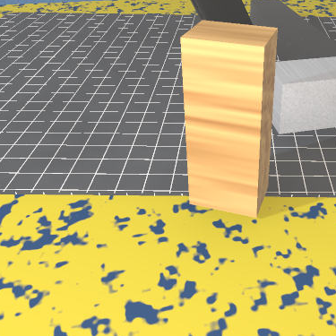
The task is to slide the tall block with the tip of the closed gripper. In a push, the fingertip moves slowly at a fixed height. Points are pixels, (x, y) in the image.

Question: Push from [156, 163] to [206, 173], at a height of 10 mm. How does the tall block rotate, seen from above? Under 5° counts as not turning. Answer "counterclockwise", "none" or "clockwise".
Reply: none
